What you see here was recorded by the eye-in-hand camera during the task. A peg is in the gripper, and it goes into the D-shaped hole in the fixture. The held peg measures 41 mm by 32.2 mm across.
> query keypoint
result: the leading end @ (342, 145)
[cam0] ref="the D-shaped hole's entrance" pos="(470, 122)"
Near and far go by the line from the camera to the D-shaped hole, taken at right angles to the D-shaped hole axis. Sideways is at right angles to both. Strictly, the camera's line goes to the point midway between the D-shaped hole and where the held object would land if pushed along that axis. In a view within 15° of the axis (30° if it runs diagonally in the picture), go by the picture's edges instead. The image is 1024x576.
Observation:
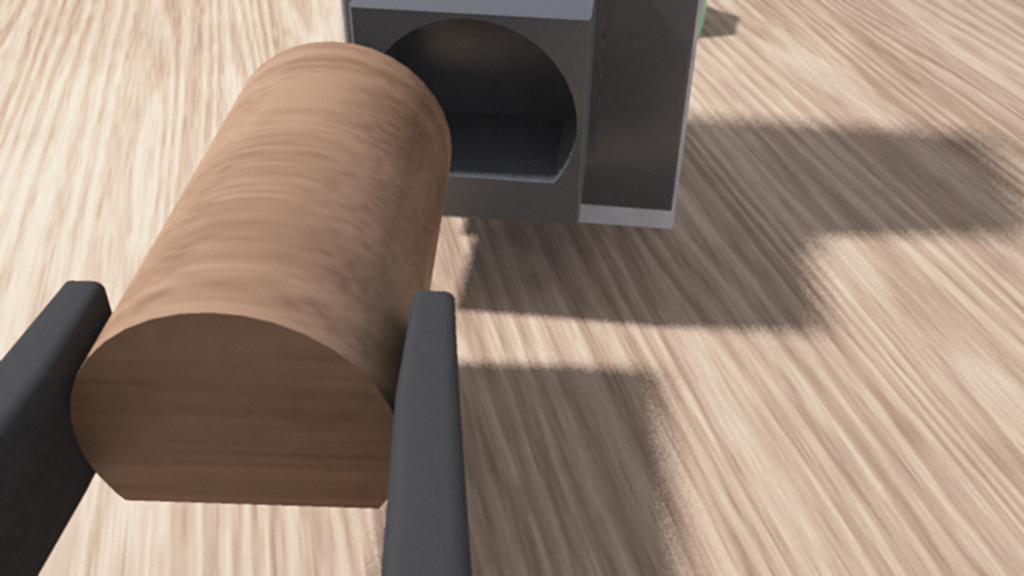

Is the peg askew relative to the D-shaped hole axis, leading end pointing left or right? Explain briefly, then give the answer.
Leading end at (342, 145)
50 mm back along its center line: (285, 308)
If it were straight, that would be at (255, 306)
The difference has a component of 28.3 px right
At about 6.94 px/mm, that's 28.3 / 6.94 = 4.1 mm
Its tail end leans asin(4.1 / 50) = 5° that way, so its leading end points left
Answer: left

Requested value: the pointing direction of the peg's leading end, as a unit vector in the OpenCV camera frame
[0.03, -0.60, 0.80]

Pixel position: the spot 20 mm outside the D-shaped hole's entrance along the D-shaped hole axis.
(453, 171)

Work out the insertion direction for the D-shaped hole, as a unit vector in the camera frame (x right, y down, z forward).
[0.12, -0.59, 0.80]

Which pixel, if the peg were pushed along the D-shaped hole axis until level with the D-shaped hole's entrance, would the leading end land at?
(364, 105)
